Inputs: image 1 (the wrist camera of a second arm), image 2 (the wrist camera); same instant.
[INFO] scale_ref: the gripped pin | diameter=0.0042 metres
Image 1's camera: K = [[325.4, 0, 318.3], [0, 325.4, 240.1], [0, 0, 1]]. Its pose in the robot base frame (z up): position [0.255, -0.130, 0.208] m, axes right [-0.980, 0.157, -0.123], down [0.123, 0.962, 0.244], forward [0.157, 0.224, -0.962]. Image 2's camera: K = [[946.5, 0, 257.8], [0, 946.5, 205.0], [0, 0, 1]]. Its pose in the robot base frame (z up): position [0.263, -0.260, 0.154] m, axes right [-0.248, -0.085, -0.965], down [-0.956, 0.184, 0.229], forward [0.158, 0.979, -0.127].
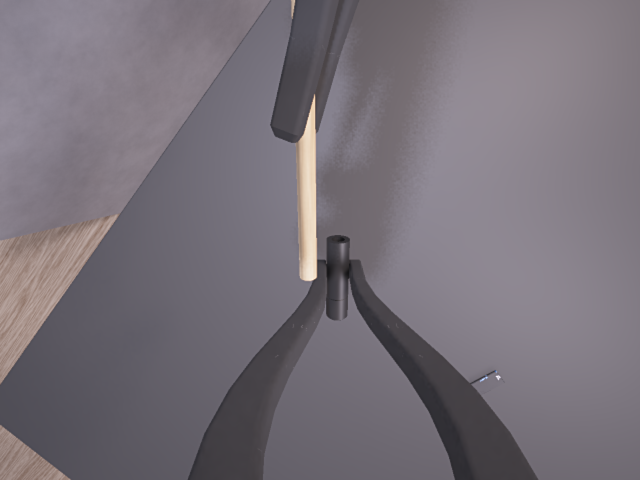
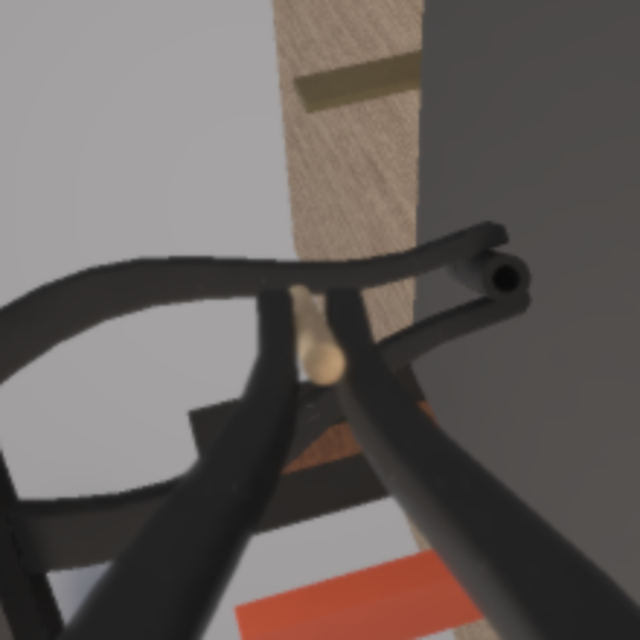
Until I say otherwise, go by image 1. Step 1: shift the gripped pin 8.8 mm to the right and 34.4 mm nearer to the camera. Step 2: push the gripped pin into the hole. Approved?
Not yet. That move goes the wrong way. Shift the gripped pin 8.8 mm to the right and 34.4 mm further from the camera. Then push it straight in.
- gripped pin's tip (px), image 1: (308, 276)
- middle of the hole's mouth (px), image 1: (338, 239)
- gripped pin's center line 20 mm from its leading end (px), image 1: (306, 199)
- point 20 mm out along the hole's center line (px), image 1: (339, 183)
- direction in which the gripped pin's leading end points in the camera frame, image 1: [0.01, 0.93, 0.37]
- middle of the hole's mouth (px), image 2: (506, 278)
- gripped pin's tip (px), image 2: (299, 298)
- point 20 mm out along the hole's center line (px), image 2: (540, 290)
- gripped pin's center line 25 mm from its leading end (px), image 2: (306, 317)
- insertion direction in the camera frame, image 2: [0.00, -0.01, 1.00]
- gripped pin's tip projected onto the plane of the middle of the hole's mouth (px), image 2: (298, 296)
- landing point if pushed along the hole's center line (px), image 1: (308, 288)
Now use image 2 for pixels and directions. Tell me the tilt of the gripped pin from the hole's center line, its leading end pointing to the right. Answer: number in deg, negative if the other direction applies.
0
